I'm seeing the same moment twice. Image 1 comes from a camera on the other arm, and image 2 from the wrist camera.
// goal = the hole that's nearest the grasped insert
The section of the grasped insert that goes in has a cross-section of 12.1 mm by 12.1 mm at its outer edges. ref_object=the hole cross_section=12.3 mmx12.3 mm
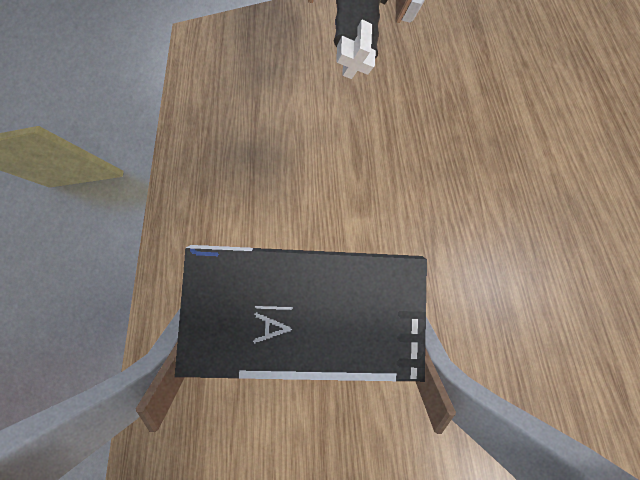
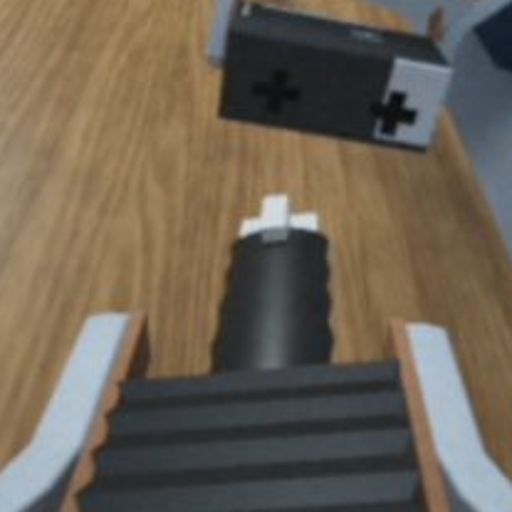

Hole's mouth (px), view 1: (356, 252)
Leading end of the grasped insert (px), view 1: (355, 64)
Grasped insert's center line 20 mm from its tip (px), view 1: (358, 7)
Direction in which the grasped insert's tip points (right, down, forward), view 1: [-0.06, 1.00, -0.06]
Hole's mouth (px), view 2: (276, 93)
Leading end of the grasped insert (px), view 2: (280, 225)
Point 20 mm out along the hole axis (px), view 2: (272, 125)
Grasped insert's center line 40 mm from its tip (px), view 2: (263, 454)
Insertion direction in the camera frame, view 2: [-0.01, -0.48, 0.88]
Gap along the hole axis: 60.4 mm
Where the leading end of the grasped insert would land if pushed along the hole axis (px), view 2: (288, 90)
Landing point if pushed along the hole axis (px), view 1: (348, 252)
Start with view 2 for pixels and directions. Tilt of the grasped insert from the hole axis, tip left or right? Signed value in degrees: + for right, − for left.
1
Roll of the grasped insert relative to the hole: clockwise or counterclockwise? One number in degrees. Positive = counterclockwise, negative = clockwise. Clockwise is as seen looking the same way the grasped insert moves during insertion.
18
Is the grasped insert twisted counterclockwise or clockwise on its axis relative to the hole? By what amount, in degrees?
Counterclockwise, 18°
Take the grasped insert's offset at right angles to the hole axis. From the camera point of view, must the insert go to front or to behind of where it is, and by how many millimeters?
To behind, 1.2 mm
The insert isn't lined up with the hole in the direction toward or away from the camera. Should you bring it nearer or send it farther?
Farther
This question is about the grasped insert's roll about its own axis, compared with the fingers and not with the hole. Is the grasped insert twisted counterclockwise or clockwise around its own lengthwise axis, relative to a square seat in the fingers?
Counterclockwise
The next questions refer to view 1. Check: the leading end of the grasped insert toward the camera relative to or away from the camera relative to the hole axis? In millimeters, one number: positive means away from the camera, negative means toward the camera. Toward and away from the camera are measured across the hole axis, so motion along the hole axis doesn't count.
-2.0
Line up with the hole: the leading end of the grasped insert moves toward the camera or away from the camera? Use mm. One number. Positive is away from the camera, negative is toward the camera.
2.0
